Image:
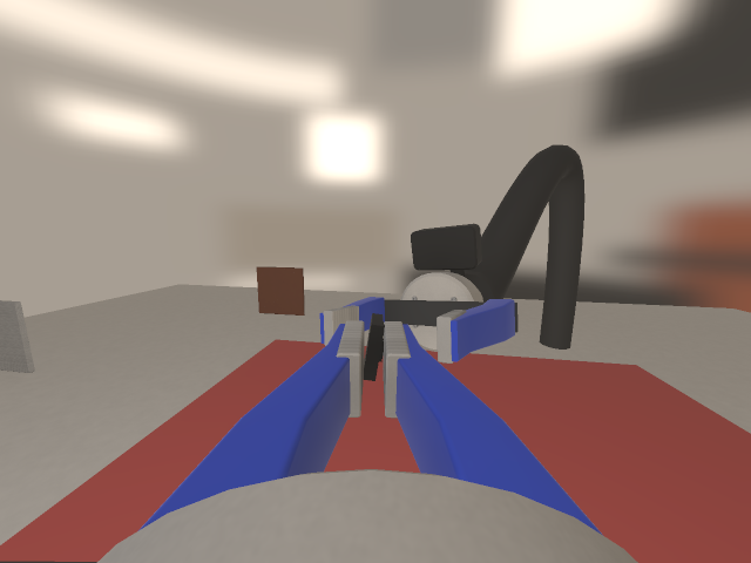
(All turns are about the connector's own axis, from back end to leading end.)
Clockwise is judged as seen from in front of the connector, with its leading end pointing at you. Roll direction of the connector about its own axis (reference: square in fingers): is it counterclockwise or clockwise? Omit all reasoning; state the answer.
Counterclockwise

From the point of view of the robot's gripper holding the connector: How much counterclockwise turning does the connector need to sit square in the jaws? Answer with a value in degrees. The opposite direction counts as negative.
8

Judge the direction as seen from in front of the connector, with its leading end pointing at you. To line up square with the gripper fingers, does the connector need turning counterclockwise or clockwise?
Clockwise

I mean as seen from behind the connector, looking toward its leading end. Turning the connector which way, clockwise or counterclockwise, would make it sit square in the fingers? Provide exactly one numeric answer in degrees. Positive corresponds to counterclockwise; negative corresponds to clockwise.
8
